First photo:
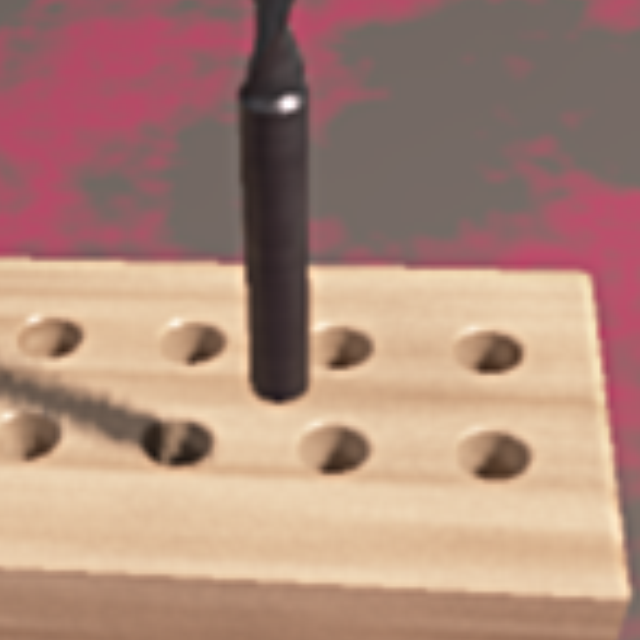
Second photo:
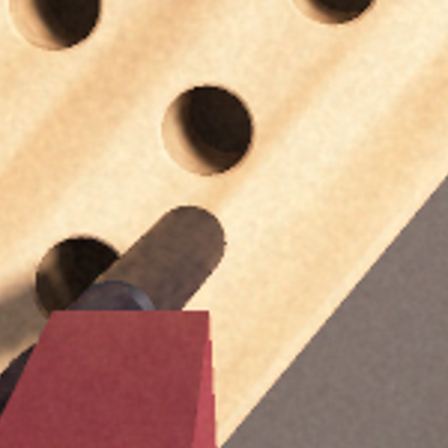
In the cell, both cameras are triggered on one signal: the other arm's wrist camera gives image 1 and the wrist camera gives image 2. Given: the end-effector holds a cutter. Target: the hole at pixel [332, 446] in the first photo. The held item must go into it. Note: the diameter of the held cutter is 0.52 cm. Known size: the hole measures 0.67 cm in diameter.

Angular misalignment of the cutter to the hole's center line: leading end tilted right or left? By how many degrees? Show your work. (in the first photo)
Leading end at (279, 388)
30 mm back along its center line: (272, 60)
If it were straight, that would be at (288, 60)
The difference has a component of 16.1 px left
At about 14.38 px/mm, that's 16.1 / 14.38 = 1.1 mm
Its back end leans asin(1.1 / 30) = 2° that way, so its leading end points right
Answer: Right, 2 degrees

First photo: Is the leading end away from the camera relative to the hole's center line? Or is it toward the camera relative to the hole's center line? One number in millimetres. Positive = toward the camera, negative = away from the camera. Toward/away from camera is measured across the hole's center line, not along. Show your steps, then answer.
Leading end at (279, 388), hole at (332, 446)
Gap along the axis ≈ 10.8 mm
Pushed straight in, it lands at (277, 478)
Its miss has a component of 32.9 px toward the camera
Scale that way ≈ 7.6 px/mm
Offset = 32.9 / 7.6 = 4.3 mm
Answer: 4.3

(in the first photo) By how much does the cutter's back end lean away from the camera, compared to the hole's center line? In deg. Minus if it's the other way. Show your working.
If it were straight, the cutter would be seen about 49° from end-on
It's seen about 49° from end-on
Its back end leans 49 - 49 = 0°
Answer: 0

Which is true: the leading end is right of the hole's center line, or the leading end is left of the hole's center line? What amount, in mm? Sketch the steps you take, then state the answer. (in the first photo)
Leading end at (279, 388), hole at (332, 446)
Gap along the axis ≈ 10.8 mm
Pushed straight in, it lands at (277, 478)
Its miss has a component of 53.4 px left
Scale that way ≈ 10.95 px/mm
Offset = 53.4 / 10.95 = 4.9 mm
Answer: Left, 4.9 mm
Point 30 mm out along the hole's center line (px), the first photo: (351, 161)
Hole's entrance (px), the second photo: (206, 131)
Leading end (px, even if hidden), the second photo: (190, 241)
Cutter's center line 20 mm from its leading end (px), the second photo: (137, 298)
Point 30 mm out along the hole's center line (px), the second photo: (142, 182)
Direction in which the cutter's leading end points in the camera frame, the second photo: [0.00, -0.04, 1.00]
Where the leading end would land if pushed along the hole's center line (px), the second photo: (210, 219)
